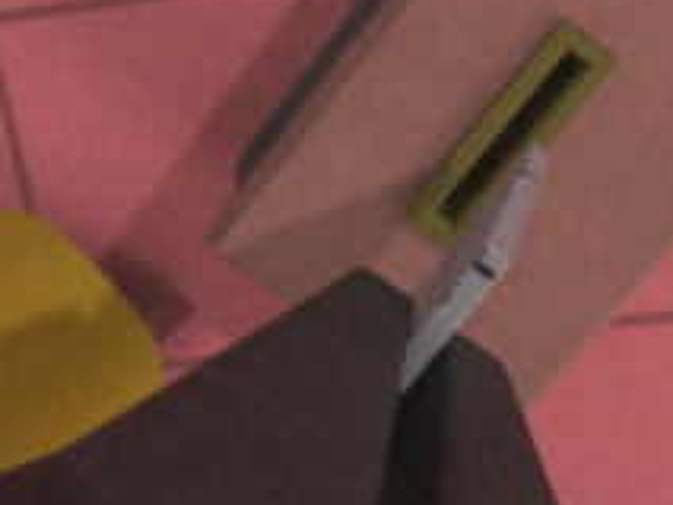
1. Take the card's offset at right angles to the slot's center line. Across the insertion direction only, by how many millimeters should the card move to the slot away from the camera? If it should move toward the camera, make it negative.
-6 mm

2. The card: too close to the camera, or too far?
Too far

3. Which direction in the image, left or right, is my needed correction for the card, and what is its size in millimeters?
Right, 3 mm

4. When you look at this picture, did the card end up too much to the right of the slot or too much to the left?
left

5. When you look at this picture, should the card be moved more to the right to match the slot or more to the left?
right

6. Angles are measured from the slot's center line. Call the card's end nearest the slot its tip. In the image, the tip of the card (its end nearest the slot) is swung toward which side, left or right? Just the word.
right

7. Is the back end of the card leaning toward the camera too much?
Yes

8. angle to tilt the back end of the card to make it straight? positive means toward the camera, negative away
-10°
